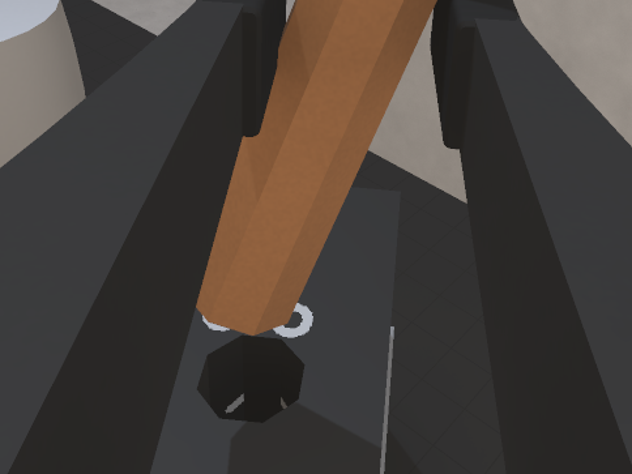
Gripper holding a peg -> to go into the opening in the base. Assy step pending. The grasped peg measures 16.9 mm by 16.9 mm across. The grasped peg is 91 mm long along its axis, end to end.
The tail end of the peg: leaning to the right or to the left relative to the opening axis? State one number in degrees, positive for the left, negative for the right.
-21

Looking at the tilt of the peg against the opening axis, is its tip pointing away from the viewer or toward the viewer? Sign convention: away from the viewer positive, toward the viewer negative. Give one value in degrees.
-6

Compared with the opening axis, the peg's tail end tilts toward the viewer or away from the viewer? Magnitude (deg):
away, 6°

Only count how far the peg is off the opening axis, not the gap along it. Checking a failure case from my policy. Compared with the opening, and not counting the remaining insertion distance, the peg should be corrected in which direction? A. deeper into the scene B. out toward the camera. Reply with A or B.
A

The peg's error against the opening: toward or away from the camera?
Toward

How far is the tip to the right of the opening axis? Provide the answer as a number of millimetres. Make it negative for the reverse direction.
-2
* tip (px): [236, 295]
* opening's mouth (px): [251, 376]
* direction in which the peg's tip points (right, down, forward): [-0.39, 0.86, 0.32]
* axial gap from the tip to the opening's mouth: 22 mm
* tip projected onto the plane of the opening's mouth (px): [240, 387]
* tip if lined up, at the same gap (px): [249, 284]
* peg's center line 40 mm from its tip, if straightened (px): [229, 76]
